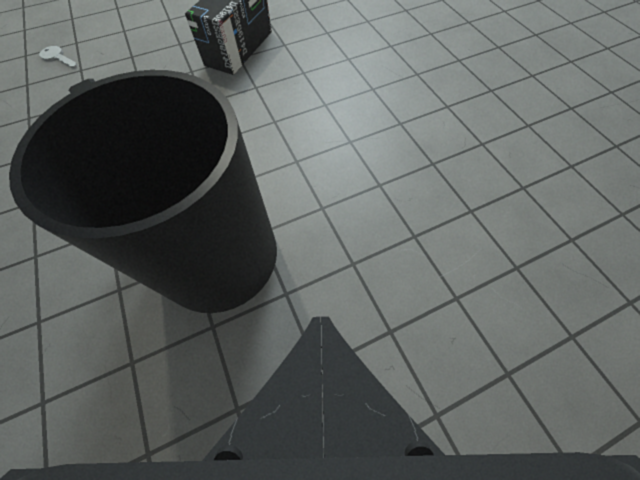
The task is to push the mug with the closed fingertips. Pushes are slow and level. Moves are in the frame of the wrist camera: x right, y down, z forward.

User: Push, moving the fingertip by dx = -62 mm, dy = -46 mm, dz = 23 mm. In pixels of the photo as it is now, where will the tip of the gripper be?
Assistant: (204, 227)

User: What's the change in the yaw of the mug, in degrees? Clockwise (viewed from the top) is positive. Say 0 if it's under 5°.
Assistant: 0

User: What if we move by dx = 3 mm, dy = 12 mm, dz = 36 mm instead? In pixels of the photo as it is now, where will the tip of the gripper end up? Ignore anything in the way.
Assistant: (325, 329)

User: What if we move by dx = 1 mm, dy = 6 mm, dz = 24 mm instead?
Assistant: (321, 325)
